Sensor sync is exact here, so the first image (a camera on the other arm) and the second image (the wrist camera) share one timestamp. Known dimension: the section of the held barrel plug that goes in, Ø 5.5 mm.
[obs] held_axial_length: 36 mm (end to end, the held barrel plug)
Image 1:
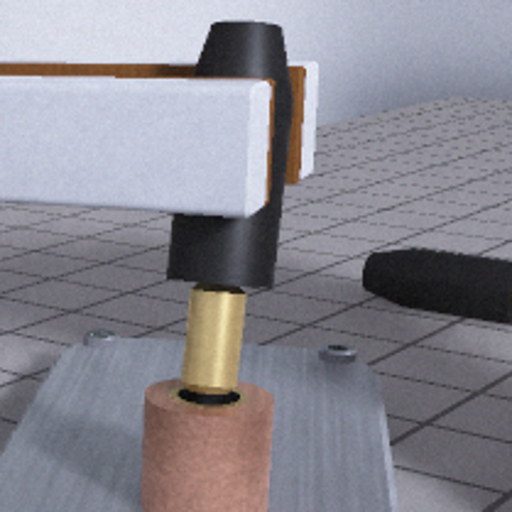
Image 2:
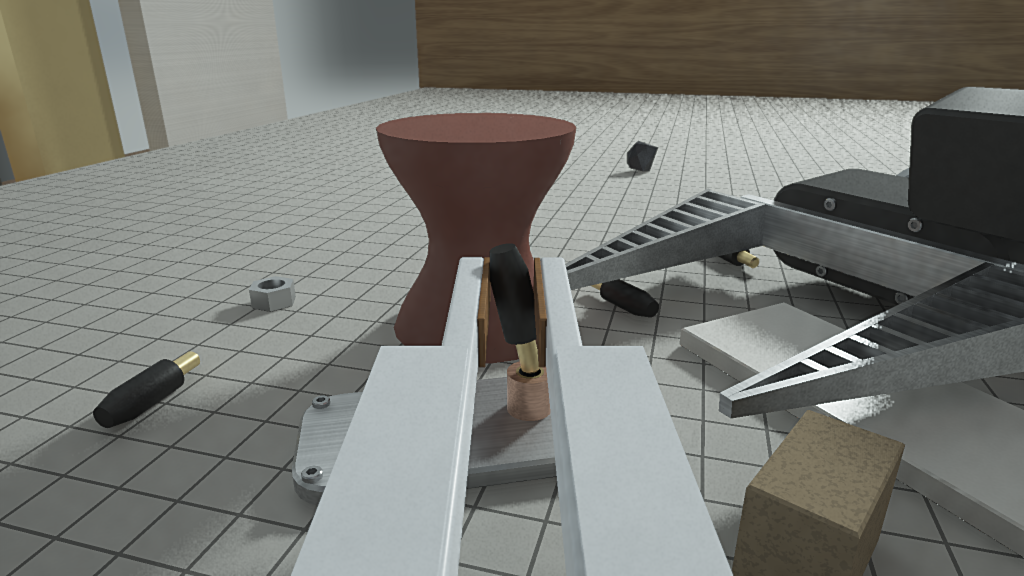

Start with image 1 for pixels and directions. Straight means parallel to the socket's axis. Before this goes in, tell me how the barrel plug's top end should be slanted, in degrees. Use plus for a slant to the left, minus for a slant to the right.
+3°

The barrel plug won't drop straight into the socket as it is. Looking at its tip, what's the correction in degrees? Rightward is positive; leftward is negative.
+3°

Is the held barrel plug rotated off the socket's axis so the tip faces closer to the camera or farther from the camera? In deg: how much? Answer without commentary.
12° closer
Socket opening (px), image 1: [208, 395]
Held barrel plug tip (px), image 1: [207, 392]
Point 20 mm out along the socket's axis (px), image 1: [218, 200]
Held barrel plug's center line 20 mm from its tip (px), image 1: [228, 193]
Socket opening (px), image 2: [529, 371]
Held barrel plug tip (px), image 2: [531, 369]
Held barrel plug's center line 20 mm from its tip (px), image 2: [516, 305]
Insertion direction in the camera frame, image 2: [0.00, 0.92, 0.38]
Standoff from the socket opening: 0.6 mm
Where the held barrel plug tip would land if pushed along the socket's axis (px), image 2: [531, 371]
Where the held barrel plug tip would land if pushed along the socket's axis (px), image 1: [207, 397]
